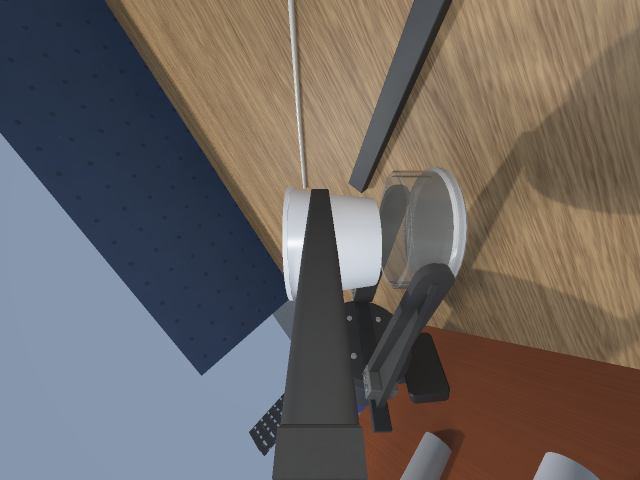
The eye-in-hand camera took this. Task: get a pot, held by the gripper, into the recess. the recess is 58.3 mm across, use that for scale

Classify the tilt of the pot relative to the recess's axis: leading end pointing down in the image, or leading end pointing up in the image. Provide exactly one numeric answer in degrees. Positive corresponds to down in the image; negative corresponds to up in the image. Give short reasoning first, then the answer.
Leading end at (371, 241)
30 mm back along its center line: (314, 242)
If it were straight, that would be at (314, 241)
The difference has a component of 1.1 px down in the image
At about 1.89 px/mm, that's 1.1 / 1.89 = 0.6 mm
Its rear end leans asin(0.6 / 30) = 1° that way, so its leading end points up in the image
=> -1
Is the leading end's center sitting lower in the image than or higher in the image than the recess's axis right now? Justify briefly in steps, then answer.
Leading end at (371, 241), recess at (390, 230)
Gap along the axis ≈ 11.6 mm
Pushed straight in, it lands at (393, 241)
Its miss has a component of 11.7 px down in the image
Scale that way ≈ 1.85 px/mm
Offset = 11.7 / 1.85 = 6.3 mm
=> lower
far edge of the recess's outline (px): (378, 231)
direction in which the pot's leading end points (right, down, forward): [1.00, -0.02, 0.00]
